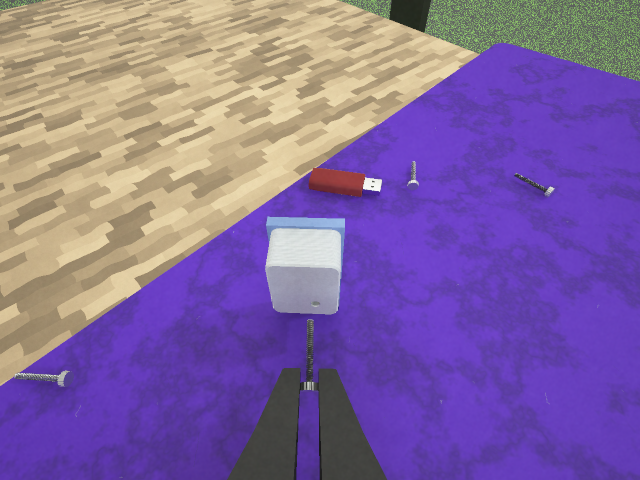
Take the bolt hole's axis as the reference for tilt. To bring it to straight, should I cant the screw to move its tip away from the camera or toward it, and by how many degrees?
Tip away from the camera, 13°

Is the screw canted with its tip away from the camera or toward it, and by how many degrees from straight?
Tip toward the camera, 13°

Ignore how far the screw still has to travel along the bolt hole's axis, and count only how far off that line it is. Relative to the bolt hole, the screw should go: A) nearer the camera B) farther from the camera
B

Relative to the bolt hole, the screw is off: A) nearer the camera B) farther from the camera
A

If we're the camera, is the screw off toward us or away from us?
toward us

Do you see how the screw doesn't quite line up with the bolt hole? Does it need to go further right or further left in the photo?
It needs to go further right.

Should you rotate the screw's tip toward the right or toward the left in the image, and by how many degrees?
Toward the right, 3°
